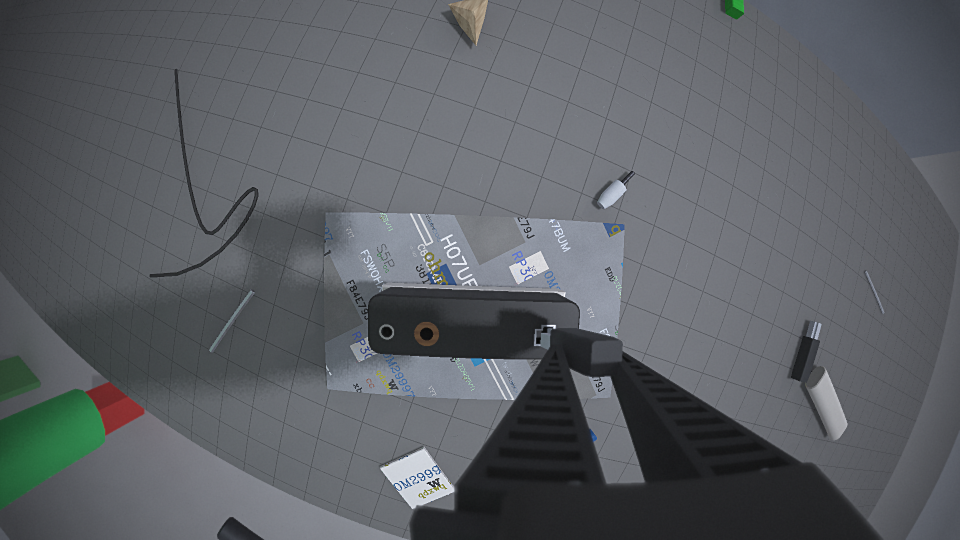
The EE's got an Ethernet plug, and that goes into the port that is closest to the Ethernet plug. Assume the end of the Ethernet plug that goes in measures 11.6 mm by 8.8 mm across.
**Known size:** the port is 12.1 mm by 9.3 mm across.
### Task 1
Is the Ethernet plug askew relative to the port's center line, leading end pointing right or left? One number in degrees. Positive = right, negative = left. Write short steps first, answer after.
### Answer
Leading end at (551, 339)
50 mm back along its center line: (600, 356)
If it were straight, that would be at (579, 371)
The difference has a component of 20.7 px right
At about 2.55 px/mm, that's 20.7 / 2.55 = 8.1 mm
Its rear end leans asin(8.1 / 50) = 9° that way, so its leading end points left
Answer: -9
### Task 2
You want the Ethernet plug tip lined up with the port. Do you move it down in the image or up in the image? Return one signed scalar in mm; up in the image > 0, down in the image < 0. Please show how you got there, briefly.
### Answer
Leading end at (551, 339), port at (547, 337)
Gap along the axis ≈ 8.5 mm
Pushed straight in, it lands at (548, 335)
Its miss has a component of 1.9 px up in the image
Scale that way ≈ 1.9 px/mm
Offset = 1.9 / 1.9 = 1.0 mm
Answer: -1.0
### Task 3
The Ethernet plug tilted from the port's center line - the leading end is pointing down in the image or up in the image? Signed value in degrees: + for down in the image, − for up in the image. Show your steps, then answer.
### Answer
Leading end at (551, 339)
50 mm back along its center line: (600, 356)
If it were straight, that would be at (579, 371)
The difference has a component of 12.8 px up in the image
At about 2.57 px/mm, that's 12.8 / 2.57 = 5.0 mm
Its rear end leans asin(5.0 / 50) = 6° that way, so its leading end points down in the image
Answer: 6
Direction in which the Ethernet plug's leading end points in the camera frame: [-0.19, 0.04, 0.98]
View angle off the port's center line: 18°
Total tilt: 11°
